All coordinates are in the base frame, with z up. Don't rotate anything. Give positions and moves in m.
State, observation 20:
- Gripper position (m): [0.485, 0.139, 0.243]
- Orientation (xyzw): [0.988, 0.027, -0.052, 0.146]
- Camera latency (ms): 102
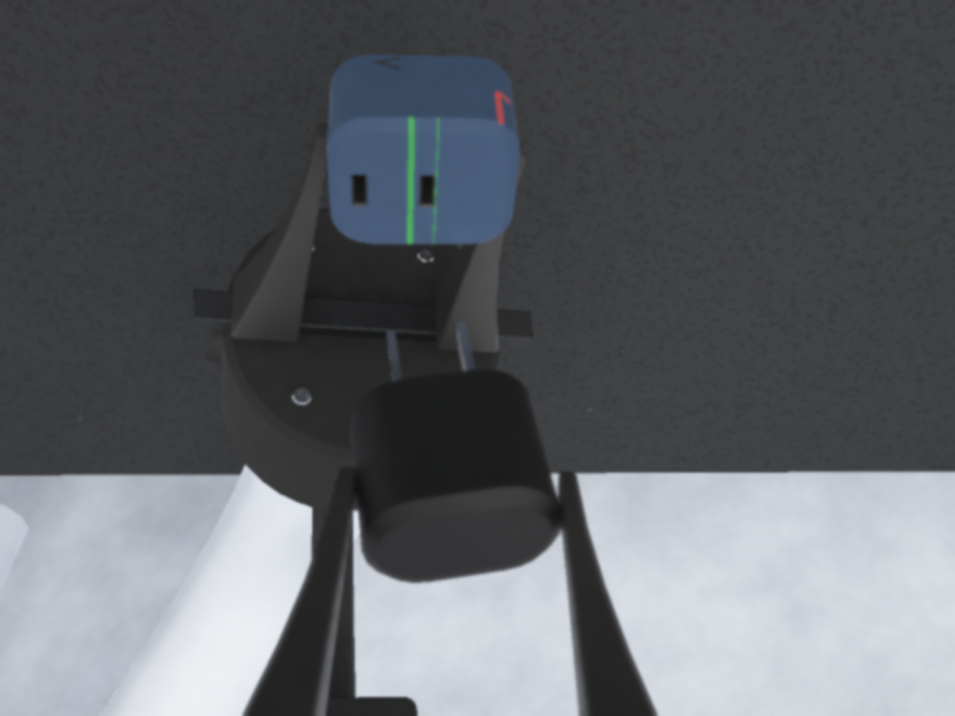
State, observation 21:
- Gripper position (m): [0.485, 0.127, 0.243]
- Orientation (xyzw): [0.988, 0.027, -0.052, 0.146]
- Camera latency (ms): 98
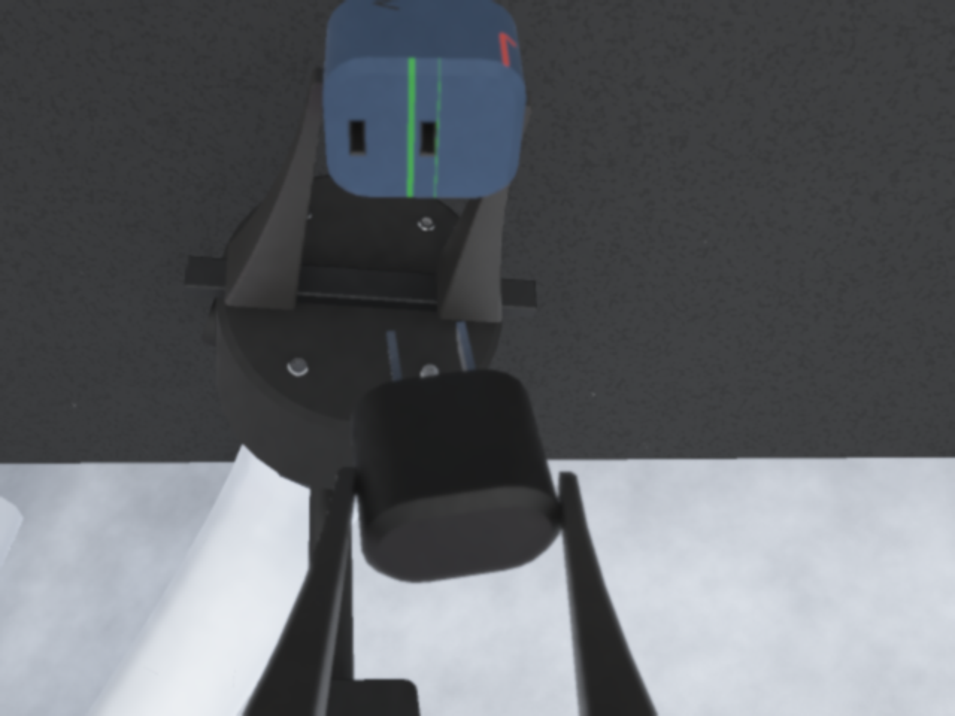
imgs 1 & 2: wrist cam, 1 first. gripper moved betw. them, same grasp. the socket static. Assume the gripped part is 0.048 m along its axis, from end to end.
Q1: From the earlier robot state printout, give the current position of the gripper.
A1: [0.485, 0.127, 0.243]
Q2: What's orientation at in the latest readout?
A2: [0.988, 0.027, -0.052, 0.146]
